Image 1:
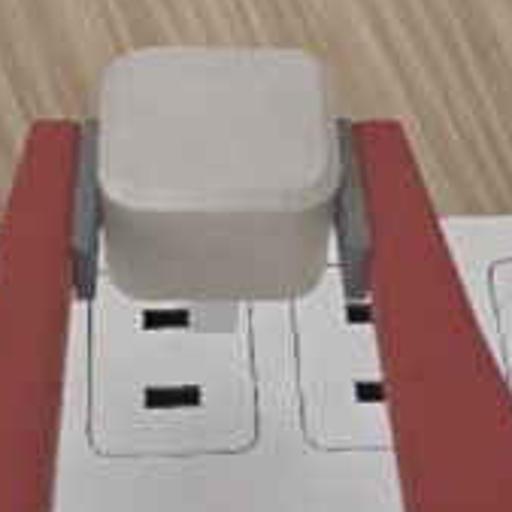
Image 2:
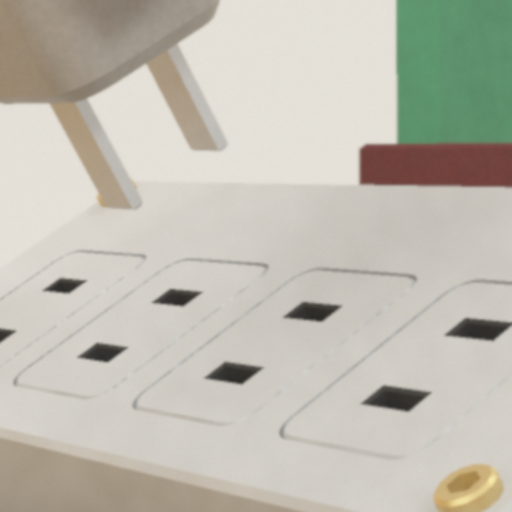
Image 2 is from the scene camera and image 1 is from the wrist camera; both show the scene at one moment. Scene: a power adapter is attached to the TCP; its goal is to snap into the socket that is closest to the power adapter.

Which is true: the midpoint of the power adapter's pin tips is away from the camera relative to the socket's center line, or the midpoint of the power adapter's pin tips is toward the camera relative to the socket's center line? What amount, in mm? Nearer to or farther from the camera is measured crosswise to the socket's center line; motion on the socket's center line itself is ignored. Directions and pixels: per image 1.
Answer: toward, 1 mm

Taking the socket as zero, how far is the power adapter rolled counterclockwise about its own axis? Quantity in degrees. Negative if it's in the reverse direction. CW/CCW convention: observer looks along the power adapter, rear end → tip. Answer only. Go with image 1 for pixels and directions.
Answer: -2

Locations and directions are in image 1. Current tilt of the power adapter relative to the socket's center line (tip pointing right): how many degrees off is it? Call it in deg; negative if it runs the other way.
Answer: 0

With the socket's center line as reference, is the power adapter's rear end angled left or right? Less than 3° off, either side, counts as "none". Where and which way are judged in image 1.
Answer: none

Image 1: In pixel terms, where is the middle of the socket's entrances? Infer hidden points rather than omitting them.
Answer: x=171, y=357

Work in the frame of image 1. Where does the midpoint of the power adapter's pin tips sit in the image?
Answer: x=211, y=287

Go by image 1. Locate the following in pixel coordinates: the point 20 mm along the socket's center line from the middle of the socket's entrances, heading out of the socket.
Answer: x=170, y=288

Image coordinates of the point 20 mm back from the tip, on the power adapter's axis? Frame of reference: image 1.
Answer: x=215, y=206

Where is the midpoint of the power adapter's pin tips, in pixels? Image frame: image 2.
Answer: x=169, y=178

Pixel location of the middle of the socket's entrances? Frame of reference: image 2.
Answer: x=273, y=341

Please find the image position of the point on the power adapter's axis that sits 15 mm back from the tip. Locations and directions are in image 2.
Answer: x=106, y=59

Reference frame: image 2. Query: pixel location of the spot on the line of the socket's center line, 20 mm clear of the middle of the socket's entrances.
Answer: x=194, y=192

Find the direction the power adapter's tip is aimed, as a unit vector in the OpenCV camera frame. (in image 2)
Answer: [0.40, 0.81, 0.43]

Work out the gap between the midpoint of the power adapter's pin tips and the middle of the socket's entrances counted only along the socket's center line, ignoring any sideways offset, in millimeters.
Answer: 21 mm

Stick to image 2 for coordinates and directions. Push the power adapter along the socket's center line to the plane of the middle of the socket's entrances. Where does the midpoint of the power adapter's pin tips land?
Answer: x=252, y=334

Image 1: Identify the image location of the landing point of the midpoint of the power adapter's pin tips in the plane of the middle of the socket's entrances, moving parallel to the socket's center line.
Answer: x=208, y=360
